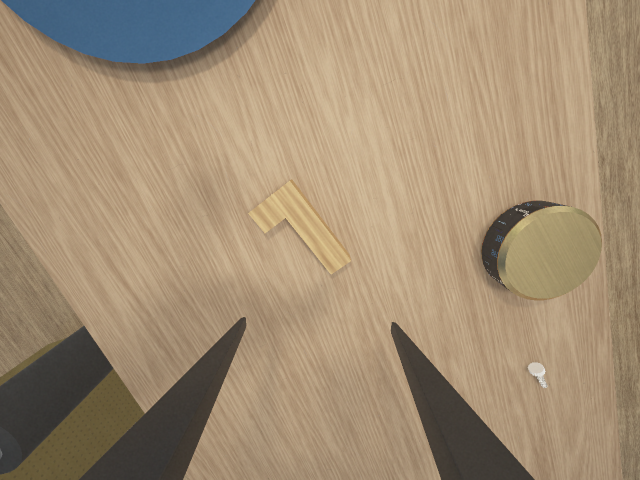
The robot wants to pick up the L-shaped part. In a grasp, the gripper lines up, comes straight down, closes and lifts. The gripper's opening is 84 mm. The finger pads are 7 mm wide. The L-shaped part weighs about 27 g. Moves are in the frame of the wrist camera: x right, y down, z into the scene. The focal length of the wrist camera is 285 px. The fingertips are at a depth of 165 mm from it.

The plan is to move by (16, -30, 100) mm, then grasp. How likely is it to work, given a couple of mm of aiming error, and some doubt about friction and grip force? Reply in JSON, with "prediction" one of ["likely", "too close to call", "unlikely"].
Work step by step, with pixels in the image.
Open fingertips: (291, 258) and (381, 261)
Their height above the table: 12 mm
Way in: clear.
The fingers overlap it by 5 mm from their tips.
They meet a corner or a slope.
That's too steep for friction to hold.
Answer: {"prediction": "unlikely"}

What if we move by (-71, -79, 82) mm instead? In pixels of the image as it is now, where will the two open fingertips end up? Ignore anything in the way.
(188, 203) and (285, 206)

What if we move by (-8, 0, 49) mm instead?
(253, 302) and (364, 306)
